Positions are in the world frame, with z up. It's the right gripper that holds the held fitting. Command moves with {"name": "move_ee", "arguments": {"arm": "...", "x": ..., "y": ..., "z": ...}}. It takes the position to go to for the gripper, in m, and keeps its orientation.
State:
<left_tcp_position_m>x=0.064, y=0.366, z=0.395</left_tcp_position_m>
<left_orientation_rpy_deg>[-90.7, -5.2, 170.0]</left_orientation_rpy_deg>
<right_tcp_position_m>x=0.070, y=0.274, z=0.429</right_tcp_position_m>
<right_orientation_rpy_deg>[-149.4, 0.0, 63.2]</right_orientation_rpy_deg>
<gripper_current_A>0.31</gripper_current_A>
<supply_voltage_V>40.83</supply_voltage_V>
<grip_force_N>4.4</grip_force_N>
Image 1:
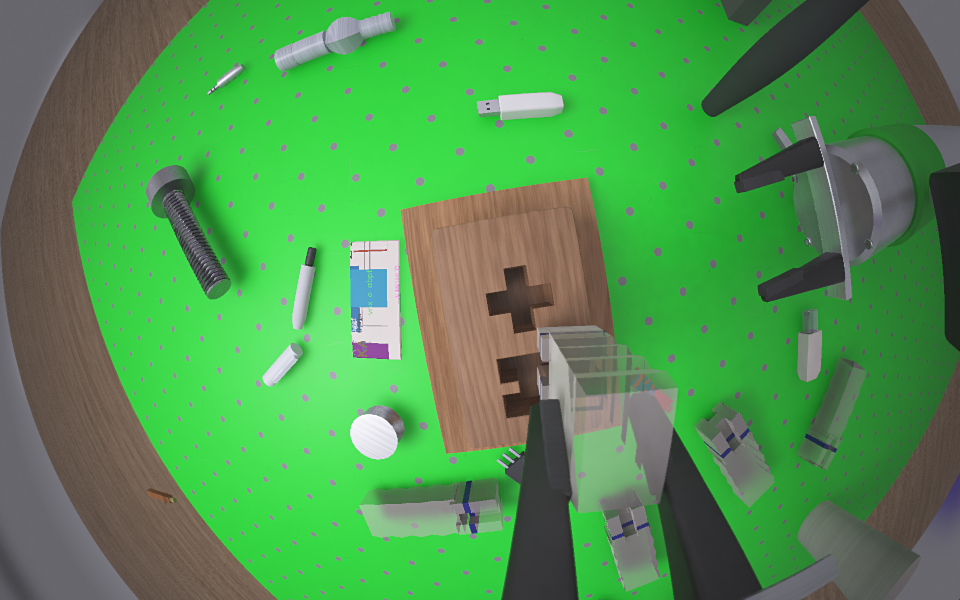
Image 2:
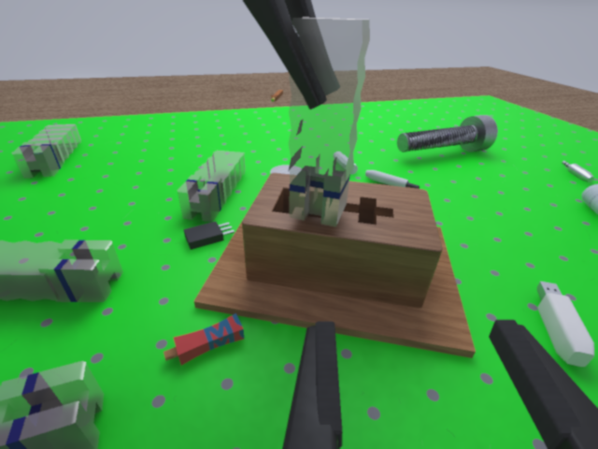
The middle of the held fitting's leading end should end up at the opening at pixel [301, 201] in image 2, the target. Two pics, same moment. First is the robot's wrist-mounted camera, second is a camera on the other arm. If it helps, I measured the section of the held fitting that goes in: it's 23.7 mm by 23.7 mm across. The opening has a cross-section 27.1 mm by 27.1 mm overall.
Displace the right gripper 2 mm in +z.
{"name": "move_ee", "arguments": {"arm": "right", "x": 0.070, "y": 0.274, "z": 0.431}}
